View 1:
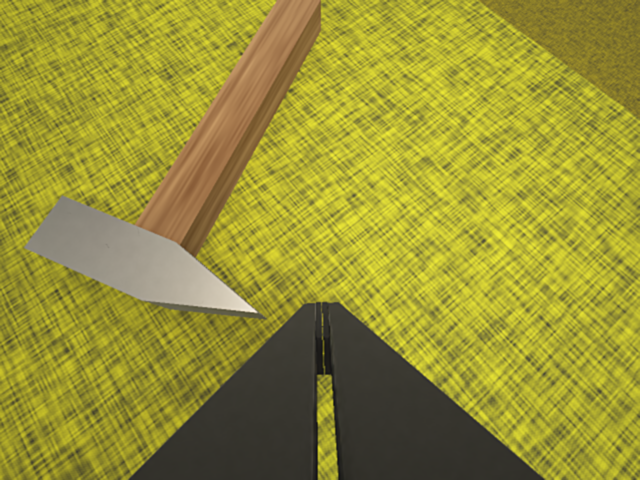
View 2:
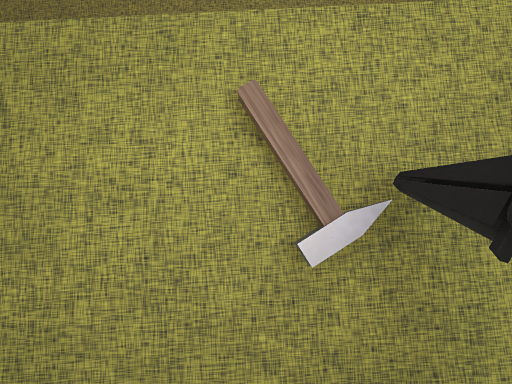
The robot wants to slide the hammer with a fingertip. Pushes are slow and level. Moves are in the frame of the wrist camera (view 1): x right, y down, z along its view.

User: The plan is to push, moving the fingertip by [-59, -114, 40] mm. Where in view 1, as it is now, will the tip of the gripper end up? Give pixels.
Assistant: [212, 90]

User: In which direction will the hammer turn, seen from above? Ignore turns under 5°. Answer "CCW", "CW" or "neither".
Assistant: CCW
